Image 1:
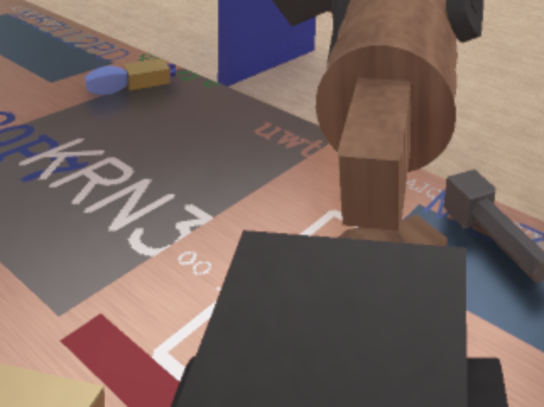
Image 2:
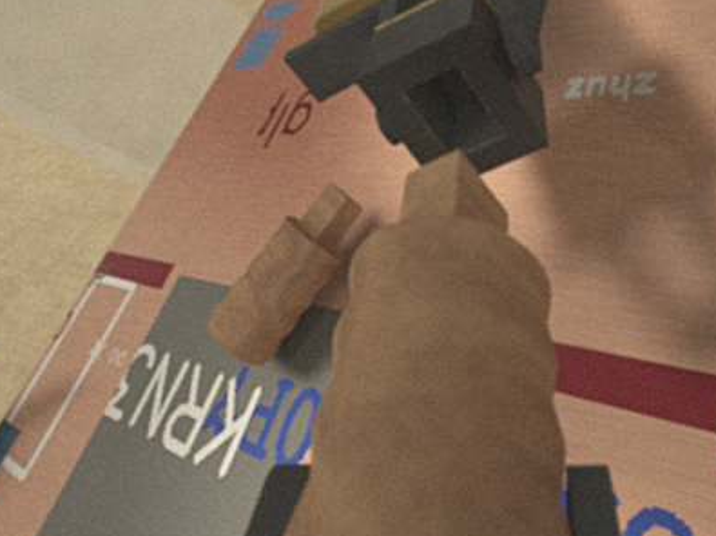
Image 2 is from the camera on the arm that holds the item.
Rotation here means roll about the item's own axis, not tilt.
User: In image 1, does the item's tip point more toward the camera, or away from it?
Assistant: toward
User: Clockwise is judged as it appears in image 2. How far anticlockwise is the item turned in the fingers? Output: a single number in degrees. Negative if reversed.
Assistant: 29
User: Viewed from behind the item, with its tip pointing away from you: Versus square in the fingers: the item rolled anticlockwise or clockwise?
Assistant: anticlockwise
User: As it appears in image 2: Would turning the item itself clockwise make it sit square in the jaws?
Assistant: yes
